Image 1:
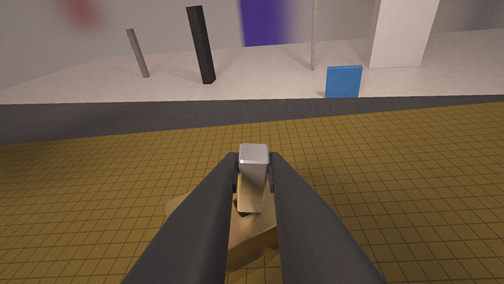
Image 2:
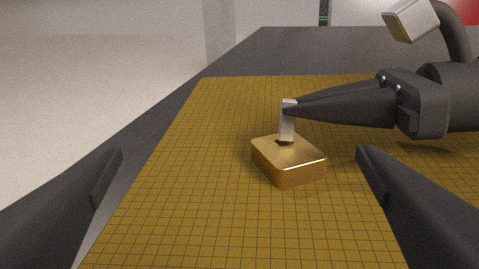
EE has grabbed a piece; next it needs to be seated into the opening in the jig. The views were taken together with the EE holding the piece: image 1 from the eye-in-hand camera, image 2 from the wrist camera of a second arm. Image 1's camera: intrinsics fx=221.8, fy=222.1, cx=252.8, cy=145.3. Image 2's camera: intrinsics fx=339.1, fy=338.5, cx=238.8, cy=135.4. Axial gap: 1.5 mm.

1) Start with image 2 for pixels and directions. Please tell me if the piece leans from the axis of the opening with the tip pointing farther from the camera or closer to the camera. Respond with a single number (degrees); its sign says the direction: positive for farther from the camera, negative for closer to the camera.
-10
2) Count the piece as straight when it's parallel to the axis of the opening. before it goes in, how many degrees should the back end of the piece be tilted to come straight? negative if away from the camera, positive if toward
+10°
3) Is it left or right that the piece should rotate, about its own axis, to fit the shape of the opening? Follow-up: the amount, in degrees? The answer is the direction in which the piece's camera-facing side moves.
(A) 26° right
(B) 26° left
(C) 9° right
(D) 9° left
A
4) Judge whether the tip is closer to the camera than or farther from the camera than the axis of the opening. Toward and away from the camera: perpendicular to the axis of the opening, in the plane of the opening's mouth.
farther
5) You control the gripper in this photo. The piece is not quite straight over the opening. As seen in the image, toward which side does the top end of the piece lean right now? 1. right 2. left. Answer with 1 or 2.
1
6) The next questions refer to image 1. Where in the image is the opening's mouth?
(247, 203)
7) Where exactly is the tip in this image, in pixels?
(249, 202)
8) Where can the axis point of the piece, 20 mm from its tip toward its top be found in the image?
(252, 175)
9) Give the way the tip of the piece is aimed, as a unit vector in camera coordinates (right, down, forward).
[-0.06, 0.77, 0.64]
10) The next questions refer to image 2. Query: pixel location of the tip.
(285, 139)
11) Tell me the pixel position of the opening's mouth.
(283, 141)
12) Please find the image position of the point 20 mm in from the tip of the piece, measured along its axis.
(287, 116)
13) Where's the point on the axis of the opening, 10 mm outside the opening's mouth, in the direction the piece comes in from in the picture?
(284, 131)
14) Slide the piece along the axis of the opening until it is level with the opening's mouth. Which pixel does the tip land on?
(284, 141)
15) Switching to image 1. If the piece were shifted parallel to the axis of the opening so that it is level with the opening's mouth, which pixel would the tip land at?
(250, 204)
